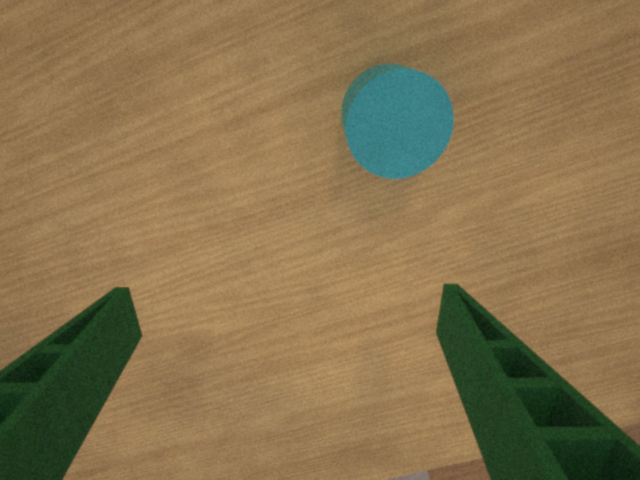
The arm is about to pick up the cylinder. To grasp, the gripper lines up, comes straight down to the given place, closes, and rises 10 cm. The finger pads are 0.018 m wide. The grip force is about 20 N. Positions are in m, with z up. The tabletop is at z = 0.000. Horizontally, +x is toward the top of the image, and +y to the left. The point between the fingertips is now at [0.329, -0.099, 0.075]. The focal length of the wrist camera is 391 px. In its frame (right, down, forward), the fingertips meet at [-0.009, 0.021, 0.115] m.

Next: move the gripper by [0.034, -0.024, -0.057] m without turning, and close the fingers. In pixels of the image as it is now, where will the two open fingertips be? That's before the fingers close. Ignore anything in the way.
[241, 148] and [474, 145]

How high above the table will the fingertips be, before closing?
0.018 m

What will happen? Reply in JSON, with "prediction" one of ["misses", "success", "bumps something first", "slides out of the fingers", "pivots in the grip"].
{"prediction": "success"}
